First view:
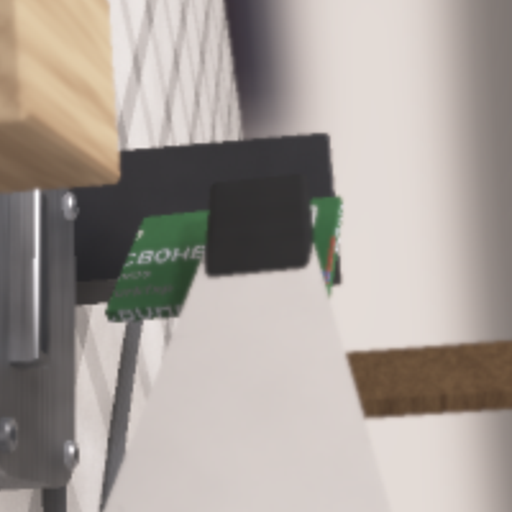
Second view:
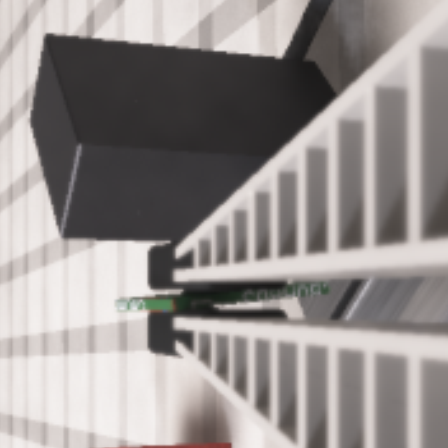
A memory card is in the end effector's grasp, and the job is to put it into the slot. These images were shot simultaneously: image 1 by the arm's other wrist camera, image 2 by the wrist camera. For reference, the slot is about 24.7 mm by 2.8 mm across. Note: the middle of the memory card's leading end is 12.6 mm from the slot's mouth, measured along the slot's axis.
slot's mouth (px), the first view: (44, 272)
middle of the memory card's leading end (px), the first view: (126, 267)
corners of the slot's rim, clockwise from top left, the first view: (41, 191), (46, 197), (46, 354), (41, 351)
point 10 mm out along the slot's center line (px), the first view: (109, 267)
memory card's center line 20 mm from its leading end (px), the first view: (255, 254)
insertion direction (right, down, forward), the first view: [-0.99, 0.08, 0.07]
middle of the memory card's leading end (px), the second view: (293, 288)
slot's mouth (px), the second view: (351, 291)
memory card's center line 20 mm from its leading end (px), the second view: (201, 298)
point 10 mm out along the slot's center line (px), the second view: (305, 290)
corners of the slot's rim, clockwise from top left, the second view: (374, 242), (379, 253), (329, 335), (325, 324)
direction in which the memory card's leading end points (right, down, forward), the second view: [0.88, -0.10, 0.46]
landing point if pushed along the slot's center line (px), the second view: (351, 289)
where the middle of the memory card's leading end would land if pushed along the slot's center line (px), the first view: (44, 273)

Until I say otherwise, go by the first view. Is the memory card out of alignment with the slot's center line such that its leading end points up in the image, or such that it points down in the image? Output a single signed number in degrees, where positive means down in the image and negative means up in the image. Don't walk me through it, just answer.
1

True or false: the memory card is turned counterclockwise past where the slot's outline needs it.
False

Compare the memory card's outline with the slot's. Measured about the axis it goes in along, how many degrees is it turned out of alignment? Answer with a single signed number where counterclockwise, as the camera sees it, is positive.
-40 degrees

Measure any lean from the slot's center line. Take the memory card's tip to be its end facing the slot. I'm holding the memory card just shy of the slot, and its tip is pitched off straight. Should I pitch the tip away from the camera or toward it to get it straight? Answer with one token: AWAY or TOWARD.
TOWARD

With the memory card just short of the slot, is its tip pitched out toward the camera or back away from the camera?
Back away from the camera

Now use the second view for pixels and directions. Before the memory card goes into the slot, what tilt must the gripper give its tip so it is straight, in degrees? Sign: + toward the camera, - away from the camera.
+7°
